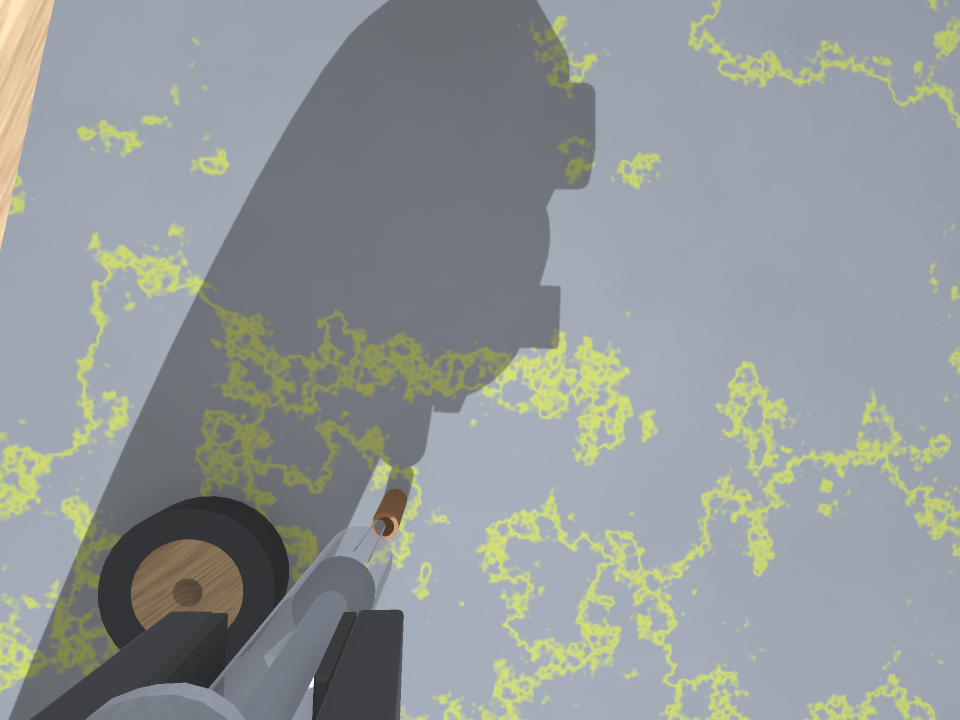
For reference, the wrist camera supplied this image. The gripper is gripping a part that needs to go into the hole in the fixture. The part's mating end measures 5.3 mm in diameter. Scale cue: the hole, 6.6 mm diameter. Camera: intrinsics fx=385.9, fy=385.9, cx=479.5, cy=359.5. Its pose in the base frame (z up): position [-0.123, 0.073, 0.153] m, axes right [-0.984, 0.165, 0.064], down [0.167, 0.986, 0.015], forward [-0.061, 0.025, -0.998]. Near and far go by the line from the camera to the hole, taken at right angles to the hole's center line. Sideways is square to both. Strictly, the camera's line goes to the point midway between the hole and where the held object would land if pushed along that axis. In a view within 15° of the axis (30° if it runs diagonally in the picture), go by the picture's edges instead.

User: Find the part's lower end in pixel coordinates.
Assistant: (379, 526)
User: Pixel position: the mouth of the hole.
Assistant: (384, 526)
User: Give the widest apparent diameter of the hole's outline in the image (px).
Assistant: 20
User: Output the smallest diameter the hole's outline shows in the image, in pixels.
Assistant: 19
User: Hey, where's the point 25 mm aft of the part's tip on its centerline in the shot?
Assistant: (357, 562)
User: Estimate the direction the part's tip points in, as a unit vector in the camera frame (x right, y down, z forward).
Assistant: [-0.03, 0.03, 1.00]
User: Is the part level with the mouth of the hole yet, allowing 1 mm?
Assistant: Yes
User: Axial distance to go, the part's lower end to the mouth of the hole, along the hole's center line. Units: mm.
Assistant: 0.3 mm
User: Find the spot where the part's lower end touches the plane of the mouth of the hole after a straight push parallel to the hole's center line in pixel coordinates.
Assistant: (379, 525)
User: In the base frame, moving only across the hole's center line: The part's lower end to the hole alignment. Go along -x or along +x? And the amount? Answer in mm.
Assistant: 1.5 mm -x
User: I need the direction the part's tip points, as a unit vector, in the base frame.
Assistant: [-0.03, 0.05, -1.00]
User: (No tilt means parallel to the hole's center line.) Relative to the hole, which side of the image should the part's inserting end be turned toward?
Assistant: Left
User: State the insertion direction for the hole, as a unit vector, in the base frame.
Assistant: [0.00, 0.00, -1.00]
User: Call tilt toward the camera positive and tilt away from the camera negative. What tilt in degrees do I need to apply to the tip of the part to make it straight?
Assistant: +1.7°
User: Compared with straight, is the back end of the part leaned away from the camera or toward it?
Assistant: Toward the camera
